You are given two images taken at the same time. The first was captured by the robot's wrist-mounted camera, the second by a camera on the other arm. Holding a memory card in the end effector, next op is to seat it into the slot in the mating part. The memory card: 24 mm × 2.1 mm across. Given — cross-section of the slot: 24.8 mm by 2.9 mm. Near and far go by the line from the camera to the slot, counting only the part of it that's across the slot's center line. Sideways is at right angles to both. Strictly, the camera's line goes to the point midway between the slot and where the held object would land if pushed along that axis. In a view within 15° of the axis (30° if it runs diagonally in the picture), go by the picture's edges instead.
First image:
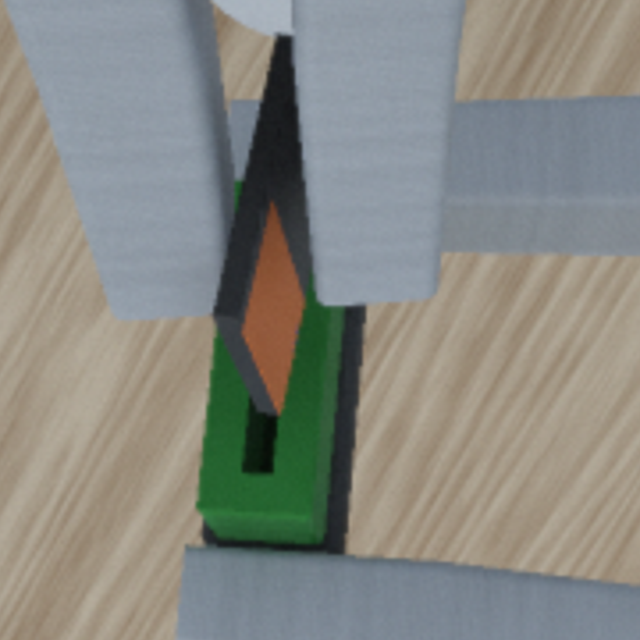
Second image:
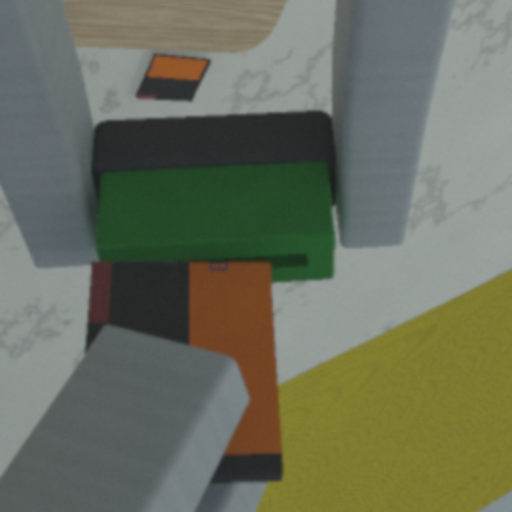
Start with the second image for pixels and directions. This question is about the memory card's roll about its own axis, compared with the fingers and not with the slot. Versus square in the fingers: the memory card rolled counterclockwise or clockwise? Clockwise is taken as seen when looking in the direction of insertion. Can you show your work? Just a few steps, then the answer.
Across its leading end, its midline runs from (92, 265) to (269, 266)
Square in the fingers, that would run from (96, 279) to (268, 252)
So it's rolled about 15° clockwise
=> clockwise
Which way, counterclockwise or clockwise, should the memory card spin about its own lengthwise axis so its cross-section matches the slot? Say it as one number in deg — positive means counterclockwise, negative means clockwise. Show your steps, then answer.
Across its leading end, its midline runs from (92, 265) to (269, 266)
Matched to the slot, that would run from (93, 271) to (270, 260)
So it's rolled about 6° clockwise
=> +6
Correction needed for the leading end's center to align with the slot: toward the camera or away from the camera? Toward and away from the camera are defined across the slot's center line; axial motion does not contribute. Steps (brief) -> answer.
The second image: leading end at (182, 265), slot at (219, 265)
The first image: leading end at (295, 290), slot at (270, 343)
Let g be the gap along the axis, d the offset away from the second image's camera, and s the offset to the right in the second image
s ≈ -5.0 mm
In the second image it looks 0.0 mm out along the axis: 0.79 g + 0.62 d + 0.01 s = 0.0
In the first image it looks 4.1 mm across the axis (right is positive): -0.86 d - 0.51 s = 4.1
Solving: g = 1.5 mm, d = -1.8 mm
=> away
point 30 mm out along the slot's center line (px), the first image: (229, 244)
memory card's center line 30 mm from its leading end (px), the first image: (260, 181)
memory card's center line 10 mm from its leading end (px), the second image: (181, 326)
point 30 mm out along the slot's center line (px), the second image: (223, 459)
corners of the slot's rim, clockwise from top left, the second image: (127, 263), (307, 253), (307, 266), (130, 276)
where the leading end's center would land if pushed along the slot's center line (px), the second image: (182, 257)
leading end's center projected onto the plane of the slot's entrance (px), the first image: (297, 295)
